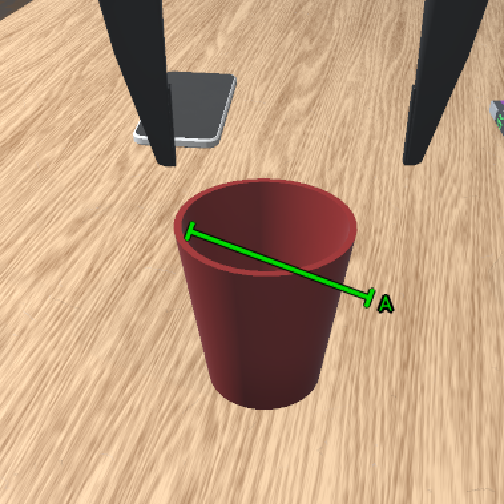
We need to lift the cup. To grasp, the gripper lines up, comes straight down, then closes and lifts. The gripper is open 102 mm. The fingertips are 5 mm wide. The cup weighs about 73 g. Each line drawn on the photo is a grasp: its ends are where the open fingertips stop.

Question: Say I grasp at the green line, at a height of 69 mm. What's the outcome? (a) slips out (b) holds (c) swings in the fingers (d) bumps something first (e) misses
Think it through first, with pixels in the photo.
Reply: Open fingertips: (189, 231) and (369, 297)
Way in: clear.
The fingers overlap it by 24 mm from their tips.
Width at the pads: 83 mm
Once gripped, the pads press on it head-on.
Weight: about 73 g
Center of mass: (265, 306), 5 mm horizontally from the middle of where it's gripped
The pads can hold that.
Answer: b
